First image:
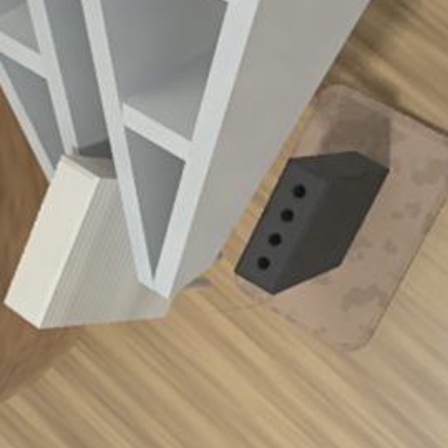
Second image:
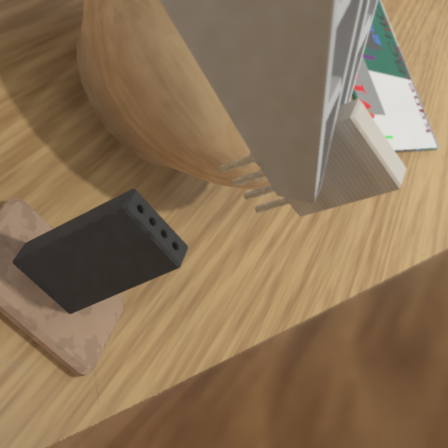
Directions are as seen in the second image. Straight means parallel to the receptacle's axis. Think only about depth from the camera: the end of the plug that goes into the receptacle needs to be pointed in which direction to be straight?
Toward the camera
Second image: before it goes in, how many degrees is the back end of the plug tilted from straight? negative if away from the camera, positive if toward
+11°
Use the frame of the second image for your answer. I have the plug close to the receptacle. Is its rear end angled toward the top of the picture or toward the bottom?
Bottom
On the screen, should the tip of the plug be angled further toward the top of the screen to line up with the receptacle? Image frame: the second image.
No
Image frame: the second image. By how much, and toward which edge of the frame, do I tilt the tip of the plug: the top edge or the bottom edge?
5° toward the bottom edge
